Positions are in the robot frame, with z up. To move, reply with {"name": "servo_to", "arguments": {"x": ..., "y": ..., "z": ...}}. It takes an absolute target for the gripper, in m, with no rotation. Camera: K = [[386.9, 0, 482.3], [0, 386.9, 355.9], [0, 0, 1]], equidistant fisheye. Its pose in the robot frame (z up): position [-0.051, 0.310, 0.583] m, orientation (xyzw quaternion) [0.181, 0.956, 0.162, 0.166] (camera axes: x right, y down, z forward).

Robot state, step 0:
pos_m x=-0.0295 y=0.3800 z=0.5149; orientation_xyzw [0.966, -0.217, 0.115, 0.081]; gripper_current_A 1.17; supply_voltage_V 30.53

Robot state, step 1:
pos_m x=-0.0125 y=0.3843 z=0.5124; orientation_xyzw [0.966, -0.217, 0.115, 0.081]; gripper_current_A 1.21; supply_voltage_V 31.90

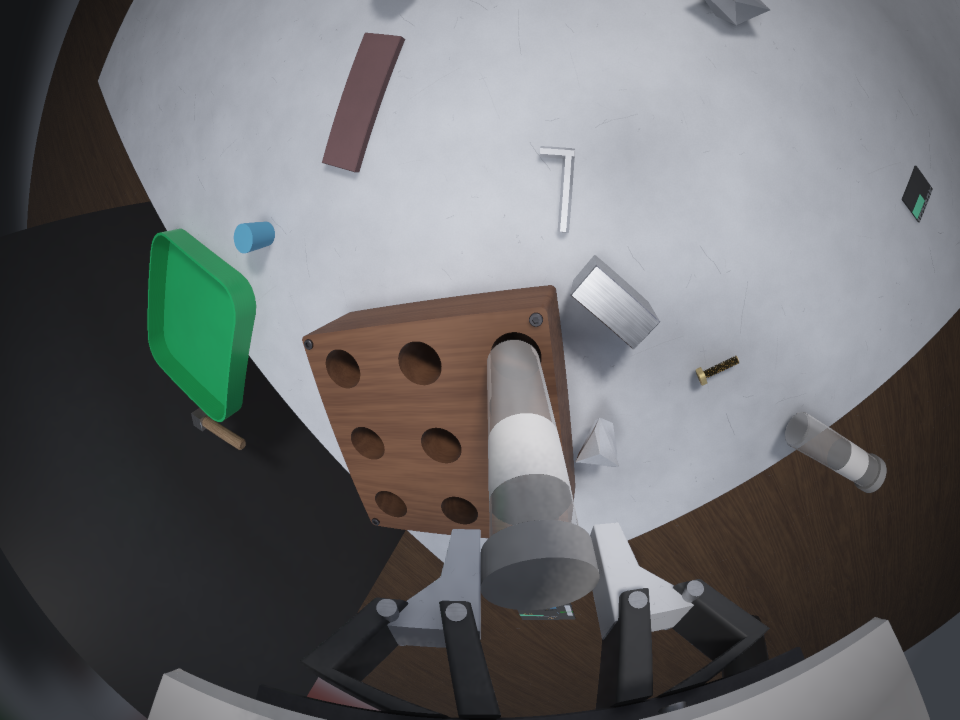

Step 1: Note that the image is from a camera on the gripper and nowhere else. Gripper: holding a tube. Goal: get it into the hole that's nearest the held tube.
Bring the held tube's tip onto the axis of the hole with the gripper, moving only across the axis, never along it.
{"name": "servo_to", "arguments": {"x": -0.0125, "y": 0.3843, "z": 0.5124}}

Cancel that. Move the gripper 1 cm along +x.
{"name": "servo_to", "arguments": {"x": -0.0025, "y": 0.3843, "z": 0.5124}}

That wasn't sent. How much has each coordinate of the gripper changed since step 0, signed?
x=0.0170 y=0.0043 z=-0.0025
